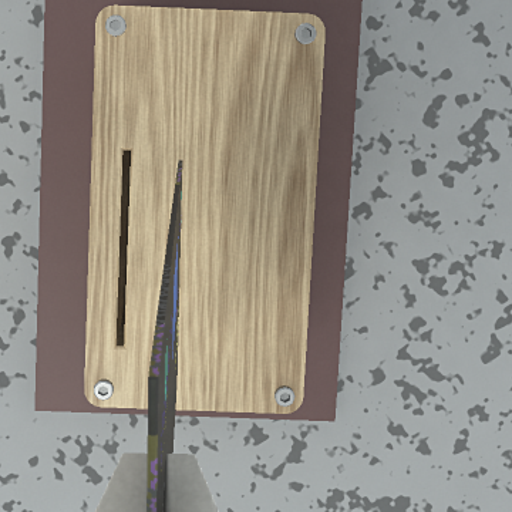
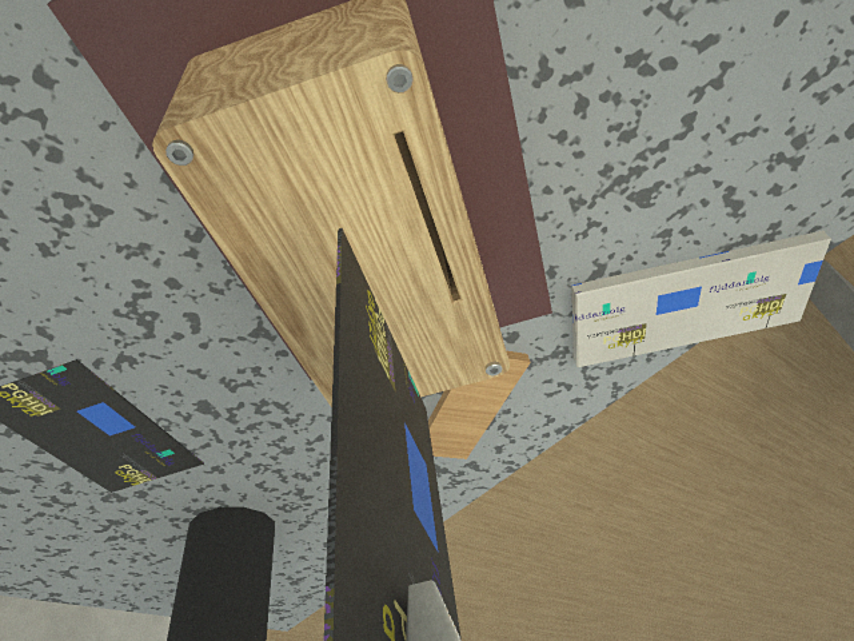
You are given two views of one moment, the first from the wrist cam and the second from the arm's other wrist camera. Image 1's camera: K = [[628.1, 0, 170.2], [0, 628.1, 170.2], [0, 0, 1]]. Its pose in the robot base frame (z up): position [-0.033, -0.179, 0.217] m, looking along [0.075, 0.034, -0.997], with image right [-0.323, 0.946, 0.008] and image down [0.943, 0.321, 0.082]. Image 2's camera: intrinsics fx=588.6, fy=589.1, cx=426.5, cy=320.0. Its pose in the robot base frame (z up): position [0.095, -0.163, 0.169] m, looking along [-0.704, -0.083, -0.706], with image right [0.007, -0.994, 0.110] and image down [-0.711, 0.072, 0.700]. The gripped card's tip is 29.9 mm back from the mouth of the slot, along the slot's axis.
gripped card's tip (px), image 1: (177, 274)
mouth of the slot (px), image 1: (123, 249)
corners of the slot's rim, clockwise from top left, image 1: (122, 150), (130, 150), (123, 346), (115, 346)
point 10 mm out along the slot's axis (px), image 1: (120, 257)
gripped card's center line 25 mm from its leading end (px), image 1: (173, 326)
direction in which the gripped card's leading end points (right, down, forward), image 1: [0.04, -0.24, 0.97]
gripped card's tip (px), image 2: (387, 328)
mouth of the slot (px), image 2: (431, 228)
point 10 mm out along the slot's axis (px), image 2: (436, 252)
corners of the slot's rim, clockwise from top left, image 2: (394, 136), (403, 133), (460, 300), (453, 302)
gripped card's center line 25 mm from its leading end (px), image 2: (393, 404)
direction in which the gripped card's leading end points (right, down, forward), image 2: [-0.11, -0.57, 0.81]
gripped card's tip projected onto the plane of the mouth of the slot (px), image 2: (380, 247)
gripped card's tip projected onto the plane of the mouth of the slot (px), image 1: (175, 248)

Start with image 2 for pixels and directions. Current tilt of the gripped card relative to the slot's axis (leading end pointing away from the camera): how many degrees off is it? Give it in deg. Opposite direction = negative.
9

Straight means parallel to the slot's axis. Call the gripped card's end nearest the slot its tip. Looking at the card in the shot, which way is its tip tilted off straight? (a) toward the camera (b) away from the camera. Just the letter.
b

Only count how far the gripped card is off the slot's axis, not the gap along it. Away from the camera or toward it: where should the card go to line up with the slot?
Toward it

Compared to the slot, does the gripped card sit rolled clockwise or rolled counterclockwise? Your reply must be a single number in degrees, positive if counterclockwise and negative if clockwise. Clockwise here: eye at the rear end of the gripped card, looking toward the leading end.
1

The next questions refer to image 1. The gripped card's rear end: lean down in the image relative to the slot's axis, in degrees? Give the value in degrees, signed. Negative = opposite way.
9
